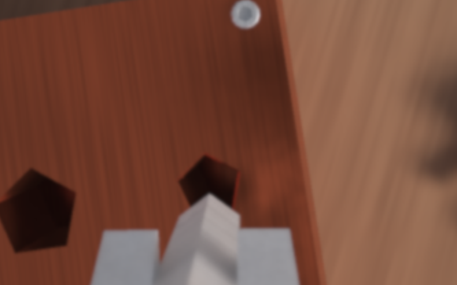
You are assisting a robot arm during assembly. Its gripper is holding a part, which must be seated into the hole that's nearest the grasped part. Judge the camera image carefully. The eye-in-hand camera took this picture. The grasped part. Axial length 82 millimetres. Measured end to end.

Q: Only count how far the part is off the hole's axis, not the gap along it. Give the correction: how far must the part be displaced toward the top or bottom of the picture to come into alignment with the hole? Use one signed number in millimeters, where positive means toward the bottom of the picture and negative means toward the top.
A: -3.0 mm

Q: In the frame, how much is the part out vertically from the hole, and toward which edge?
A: 3.0 mm, toward the bottom edge

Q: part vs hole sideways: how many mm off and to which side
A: 2.6 mm, right

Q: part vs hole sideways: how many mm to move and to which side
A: 2.6 mm, left

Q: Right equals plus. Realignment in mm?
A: -2.6 mm

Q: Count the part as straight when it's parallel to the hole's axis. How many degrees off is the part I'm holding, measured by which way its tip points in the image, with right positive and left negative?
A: -4°

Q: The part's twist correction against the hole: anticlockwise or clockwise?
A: The twist correction is anticlockwise.

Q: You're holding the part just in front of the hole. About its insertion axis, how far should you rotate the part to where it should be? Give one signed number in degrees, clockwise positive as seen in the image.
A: -8°

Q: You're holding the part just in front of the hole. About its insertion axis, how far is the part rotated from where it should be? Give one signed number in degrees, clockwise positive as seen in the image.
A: +8°
